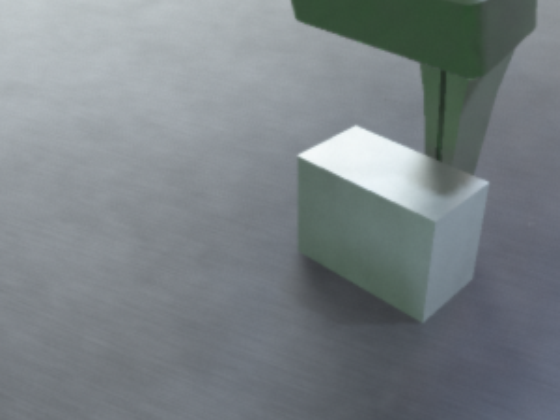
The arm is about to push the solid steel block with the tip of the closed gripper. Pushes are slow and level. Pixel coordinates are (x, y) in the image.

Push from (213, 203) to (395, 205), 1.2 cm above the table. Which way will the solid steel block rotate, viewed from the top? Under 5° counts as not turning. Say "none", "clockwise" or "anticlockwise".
clockwise
